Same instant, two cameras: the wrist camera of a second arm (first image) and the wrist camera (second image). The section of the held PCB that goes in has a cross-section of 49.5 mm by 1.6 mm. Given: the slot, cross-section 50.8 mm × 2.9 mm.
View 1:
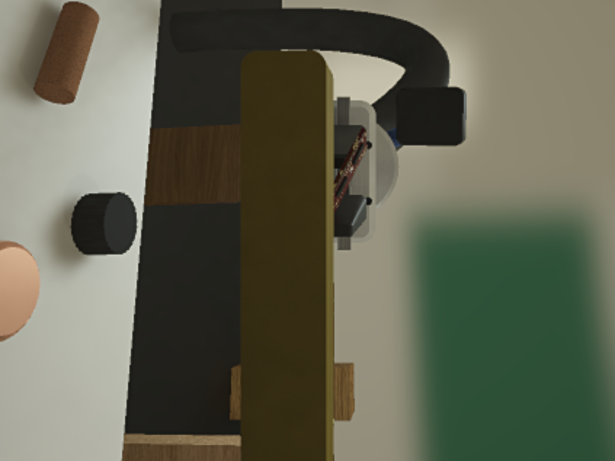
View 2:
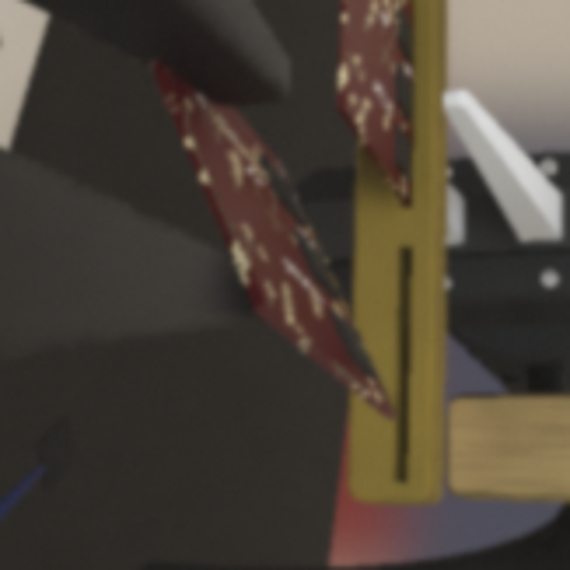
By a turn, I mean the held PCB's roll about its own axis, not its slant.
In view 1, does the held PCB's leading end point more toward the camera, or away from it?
toward

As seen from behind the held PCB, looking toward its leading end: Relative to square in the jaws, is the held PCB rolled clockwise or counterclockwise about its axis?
counterclockwise

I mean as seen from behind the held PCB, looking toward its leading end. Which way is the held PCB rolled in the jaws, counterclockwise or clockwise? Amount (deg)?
counterclockwise, 26.5°
